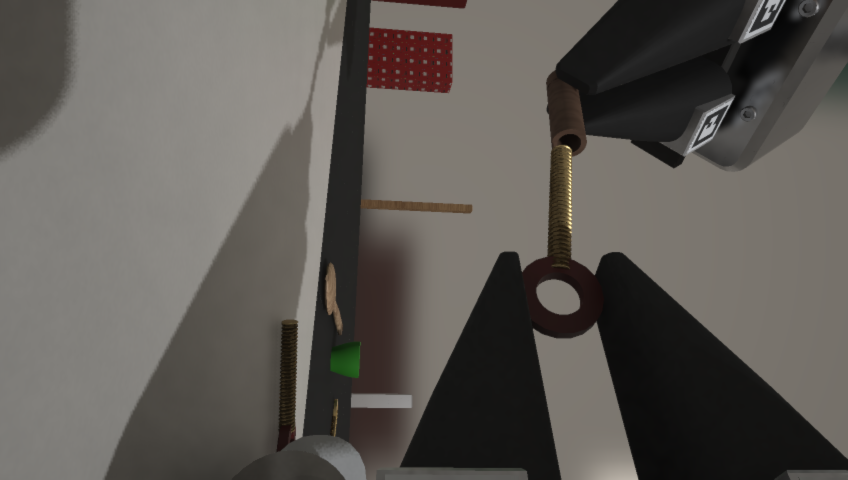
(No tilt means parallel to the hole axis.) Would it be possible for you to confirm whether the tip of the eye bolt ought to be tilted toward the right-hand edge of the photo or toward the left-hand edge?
It ought to be tilted toward the left-hand edge.
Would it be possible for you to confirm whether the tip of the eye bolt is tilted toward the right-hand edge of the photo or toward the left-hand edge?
It is tilted toward the right-hand edge.
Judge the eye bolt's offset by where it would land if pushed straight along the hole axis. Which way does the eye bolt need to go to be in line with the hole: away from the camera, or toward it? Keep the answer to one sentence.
It needs to go away from the camera.
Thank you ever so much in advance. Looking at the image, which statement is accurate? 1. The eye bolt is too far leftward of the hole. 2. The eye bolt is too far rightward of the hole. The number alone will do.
1
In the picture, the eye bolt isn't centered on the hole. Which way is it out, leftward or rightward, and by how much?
Leftward, 2 mm
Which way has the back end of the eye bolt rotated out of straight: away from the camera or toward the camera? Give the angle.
Away from the camera, 9°
